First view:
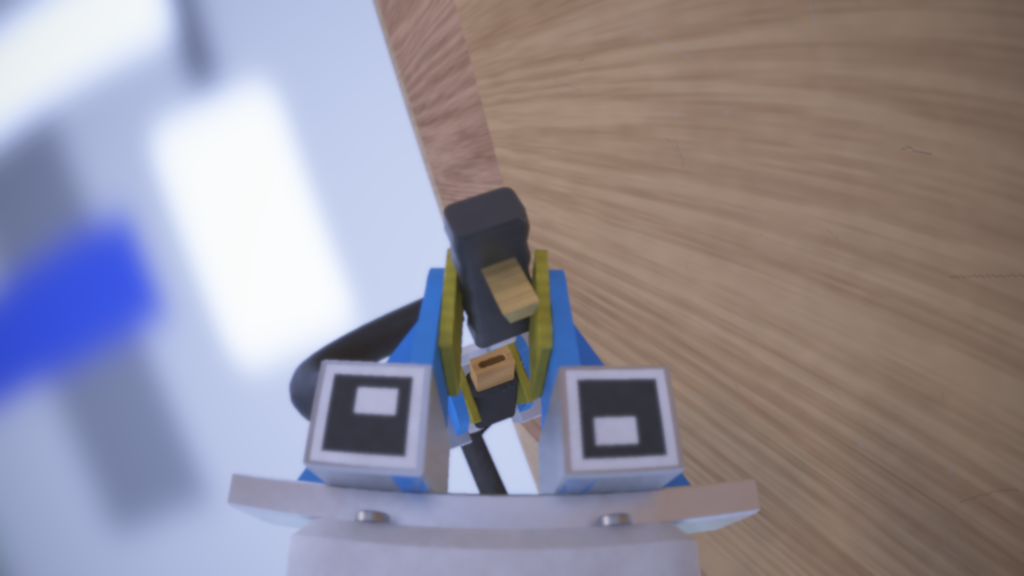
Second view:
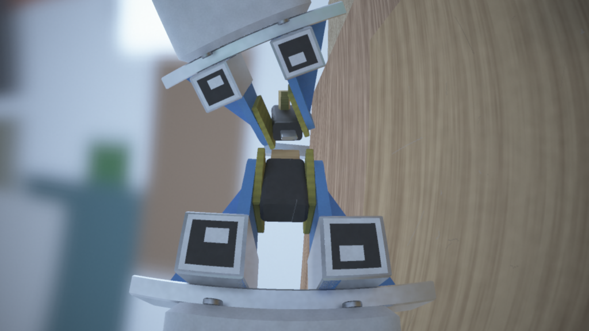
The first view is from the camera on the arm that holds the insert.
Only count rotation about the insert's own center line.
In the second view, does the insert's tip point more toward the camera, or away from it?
Toward
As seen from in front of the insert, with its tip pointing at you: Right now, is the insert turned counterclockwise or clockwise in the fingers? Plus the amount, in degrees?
Clockwise, 22 degrees
